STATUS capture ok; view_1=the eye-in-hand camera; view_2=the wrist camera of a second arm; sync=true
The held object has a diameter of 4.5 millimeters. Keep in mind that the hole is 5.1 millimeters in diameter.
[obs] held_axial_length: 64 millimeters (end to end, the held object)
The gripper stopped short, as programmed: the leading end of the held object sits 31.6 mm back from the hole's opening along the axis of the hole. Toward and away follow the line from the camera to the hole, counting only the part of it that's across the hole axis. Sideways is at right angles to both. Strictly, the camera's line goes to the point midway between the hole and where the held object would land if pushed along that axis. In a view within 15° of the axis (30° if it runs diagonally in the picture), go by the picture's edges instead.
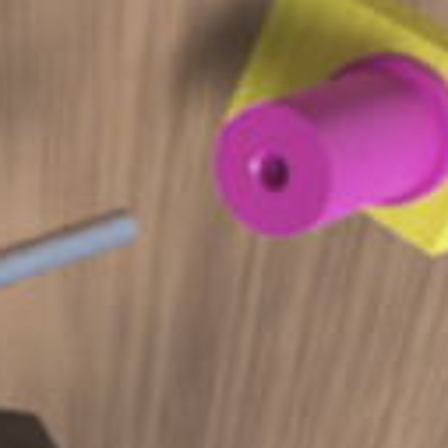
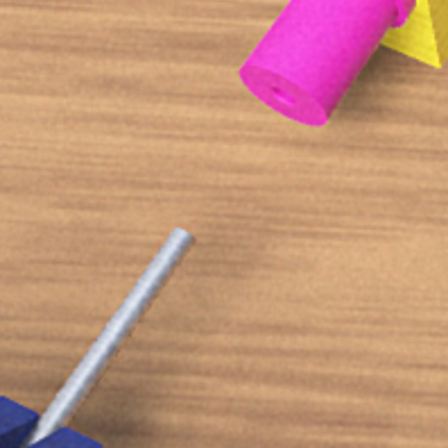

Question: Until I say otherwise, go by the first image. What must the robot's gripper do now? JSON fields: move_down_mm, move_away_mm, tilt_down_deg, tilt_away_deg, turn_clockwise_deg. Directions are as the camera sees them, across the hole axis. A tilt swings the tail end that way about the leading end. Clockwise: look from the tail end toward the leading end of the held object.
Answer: {"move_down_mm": -0.2, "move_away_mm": 0.2, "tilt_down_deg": 0, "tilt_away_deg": 0, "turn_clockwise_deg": 0}
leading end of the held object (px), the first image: (122,225)
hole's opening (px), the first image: (270,171)
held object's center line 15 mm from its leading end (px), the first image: (40,254)
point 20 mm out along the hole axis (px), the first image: (179,204)
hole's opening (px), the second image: (283,96)
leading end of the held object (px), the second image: (185,234)
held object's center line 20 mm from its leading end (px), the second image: (116,332)
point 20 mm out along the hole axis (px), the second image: (222,182)
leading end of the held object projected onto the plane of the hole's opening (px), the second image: (282,95)
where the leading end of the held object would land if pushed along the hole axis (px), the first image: (271,172)
